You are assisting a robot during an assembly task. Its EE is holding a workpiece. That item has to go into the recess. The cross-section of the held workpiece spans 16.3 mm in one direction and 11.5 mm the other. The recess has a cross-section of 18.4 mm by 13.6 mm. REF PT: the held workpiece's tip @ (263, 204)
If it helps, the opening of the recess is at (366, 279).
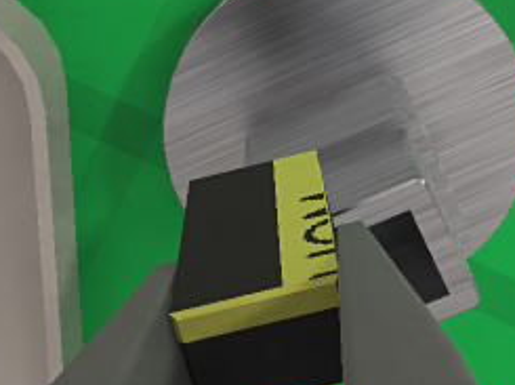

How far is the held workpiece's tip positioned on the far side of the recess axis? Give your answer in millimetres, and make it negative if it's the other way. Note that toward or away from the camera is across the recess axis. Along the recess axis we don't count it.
-12.5
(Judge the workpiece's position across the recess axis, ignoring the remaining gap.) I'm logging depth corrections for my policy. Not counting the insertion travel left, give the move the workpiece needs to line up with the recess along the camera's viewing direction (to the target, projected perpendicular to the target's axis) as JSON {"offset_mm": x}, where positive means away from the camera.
{"offset_mm": 12.5}
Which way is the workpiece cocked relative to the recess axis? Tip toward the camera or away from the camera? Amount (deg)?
away, 0.8 deg
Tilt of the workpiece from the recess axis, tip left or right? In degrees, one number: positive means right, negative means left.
-2.2
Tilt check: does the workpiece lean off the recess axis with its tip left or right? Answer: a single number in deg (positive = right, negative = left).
-2.2
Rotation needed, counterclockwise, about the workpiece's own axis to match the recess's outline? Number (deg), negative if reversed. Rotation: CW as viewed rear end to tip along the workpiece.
11.2
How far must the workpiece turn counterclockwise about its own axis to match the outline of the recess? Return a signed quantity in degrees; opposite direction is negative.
11.2
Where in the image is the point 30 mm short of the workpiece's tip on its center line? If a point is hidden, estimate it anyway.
(268, 341)
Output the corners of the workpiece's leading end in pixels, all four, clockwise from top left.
(195, 181), (311, 153), (330, 226), (216, 254)
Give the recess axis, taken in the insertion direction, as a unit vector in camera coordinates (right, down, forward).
[0.01, -0.24, 0.97]
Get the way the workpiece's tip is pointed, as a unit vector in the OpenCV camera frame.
[-0.03, -0.23, 0.97]
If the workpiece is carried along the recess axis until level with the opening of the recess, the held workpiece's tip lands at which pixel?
(263, 198)
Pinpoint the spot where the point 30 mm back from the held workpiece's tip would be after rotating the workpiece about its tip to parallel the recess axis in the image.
(257, 346)
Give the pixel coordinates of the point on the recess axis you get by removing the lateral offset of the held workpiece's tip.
(367, 285)
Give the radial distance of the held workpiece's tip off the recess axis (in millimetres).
17.8 mm
